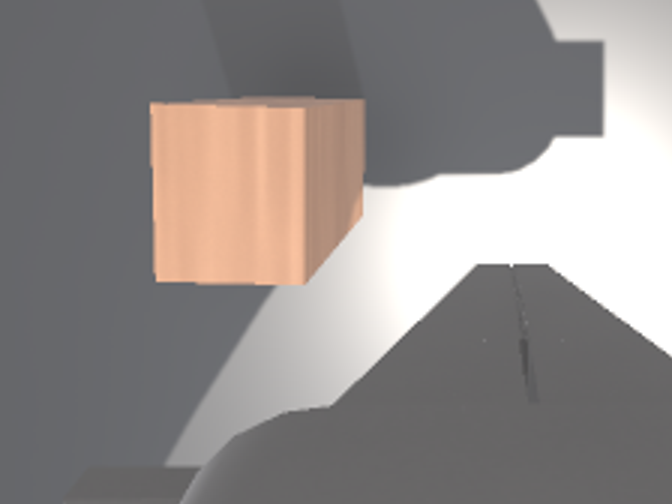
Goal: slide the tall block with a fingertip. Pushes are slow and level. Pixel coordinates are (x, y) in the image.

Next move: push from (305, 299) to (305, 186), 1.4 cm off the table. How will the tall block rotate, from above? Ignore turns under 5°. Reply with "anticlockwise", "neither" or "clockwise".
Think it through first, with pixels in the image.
In the image, it goes mostly up.
The center of mass is at (281, 172). Projected to the push's height, it's at (305, 160).
The push's line passes through the center of mass.
Pushing up, through the center of mass, slides it with almost no turn.
Answer: neither
